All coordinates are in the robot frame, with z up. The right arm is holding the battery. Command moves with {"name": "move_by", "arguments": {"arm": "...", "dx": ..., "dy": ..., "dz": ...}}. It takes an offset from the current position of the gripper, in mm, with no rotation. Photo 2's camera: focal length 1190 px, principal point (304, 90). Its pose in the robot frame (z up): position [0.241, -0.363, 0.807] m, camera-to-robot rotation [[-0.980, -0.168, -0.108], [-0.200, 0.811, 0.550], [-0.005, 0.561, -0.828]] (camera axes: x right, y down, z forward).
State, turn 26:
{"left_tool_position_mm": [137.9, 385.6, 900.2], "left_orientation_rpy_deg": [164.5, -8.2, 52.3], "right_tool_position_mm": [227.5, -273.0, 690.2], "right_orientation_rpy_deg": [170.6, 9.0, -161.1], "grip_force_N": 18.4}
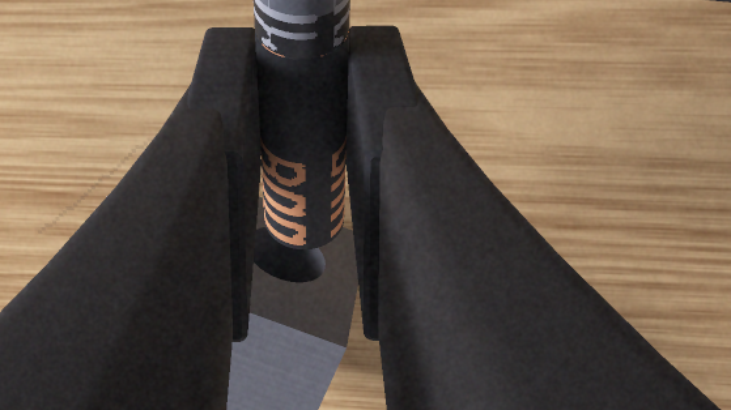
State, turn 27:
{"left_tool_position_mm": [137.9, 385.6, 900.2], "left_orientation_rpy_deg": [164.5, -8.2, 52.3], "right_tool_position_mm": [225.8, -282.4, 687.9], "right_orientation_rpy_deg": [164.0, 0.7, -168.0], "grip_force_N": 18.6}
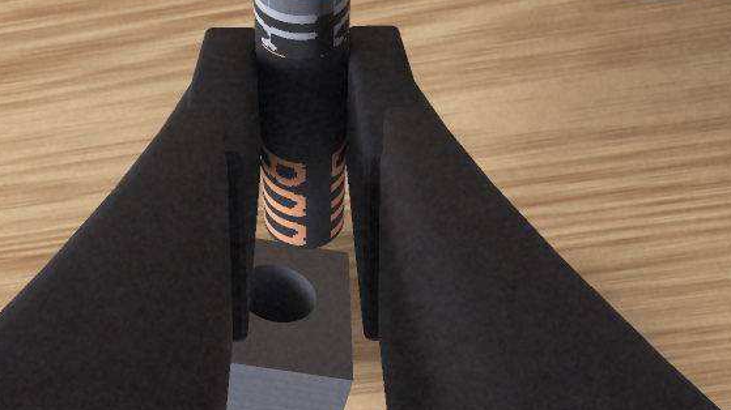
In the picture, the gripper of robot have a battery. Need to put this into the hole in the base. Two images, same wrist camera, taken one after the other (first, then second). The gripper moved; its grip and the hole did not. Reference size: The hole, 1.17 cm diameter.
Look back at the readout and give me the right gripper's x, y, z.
[225.8, -282.4, 687.9]

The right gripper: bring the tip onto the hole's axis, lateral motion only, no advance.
{"name": "move_by", "arguments": {"arm": "right", "dx": 0.2, "dy": 0.0, "dz": -6.0}}
